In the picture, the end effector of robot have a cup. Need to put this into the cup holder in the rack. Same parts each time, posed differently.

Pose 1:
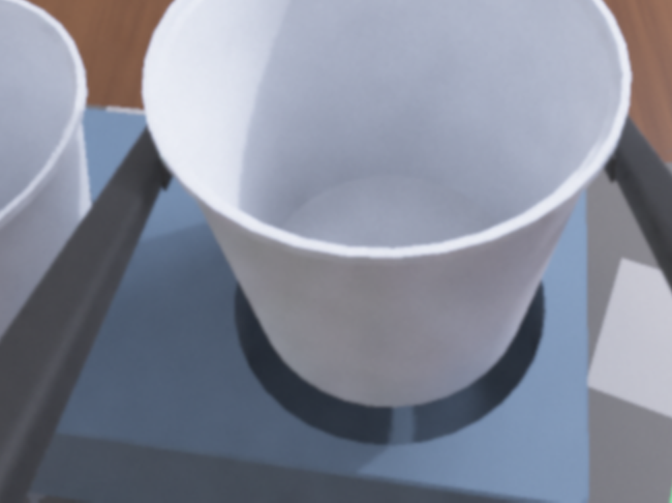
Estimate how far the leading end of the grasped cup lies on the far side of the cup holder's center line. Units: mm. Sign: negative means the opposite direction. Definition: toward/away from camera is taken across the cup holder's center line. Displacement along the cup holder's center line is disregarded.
+3

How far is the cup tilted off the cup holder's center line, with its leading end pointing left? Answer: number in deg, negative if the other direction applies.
0

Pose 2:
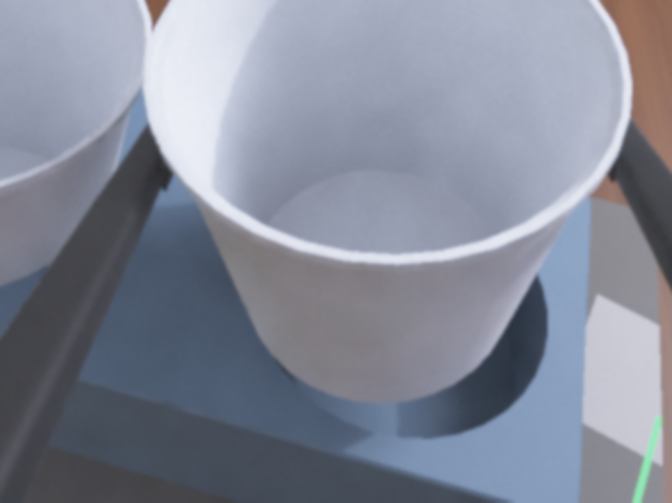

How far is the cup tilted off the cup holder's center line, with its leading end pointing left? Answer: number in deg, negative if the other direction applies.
-8

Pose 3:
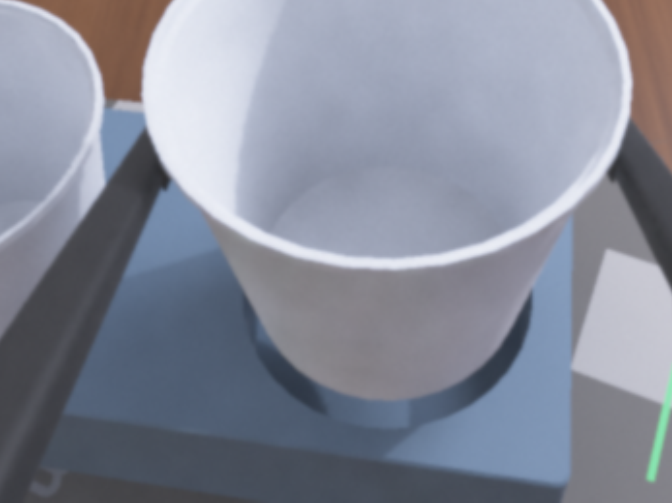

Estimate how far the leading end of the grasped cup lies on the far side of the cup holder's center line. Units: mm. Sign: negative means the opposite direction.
-3

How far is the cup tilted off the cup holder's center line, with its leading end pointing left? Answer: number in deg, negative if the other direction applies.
0

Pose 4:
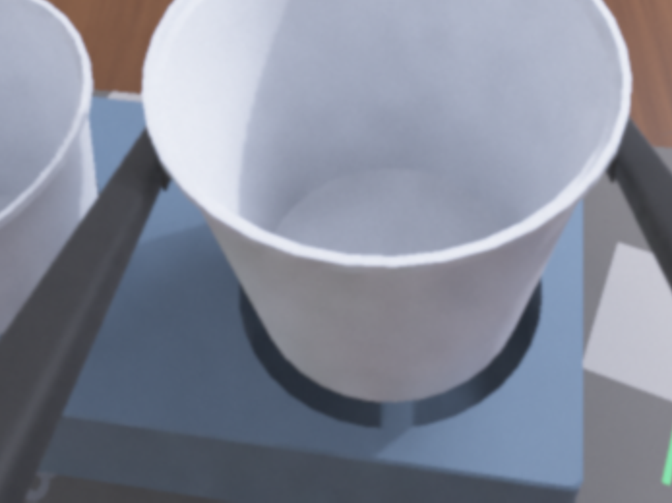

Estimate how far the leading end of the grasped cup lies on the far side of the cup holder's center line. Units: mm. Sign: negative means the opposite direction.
0

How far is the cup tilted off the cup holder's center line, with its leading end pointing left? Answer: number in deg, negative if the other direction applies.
0

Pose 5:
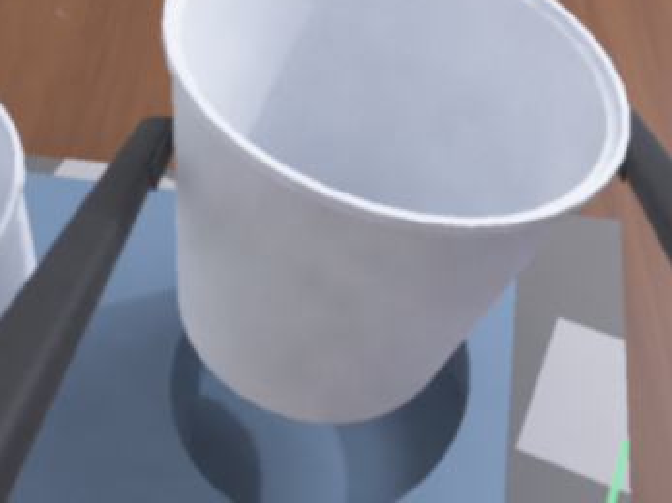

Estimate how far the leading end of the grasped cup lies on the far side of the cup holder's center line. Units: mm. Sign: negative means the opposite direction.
+4

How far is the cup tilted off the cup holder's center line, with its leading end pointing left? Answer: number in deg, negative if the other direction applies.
+17

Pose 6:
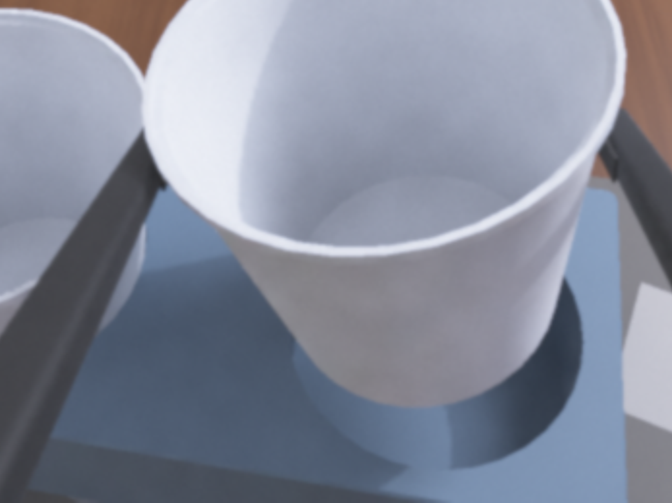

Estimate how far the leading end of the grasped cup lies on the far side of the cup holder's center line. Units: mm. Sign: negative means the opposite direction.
+1

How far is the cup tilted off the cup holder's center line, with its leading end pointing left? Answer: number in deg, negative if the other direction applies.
-10
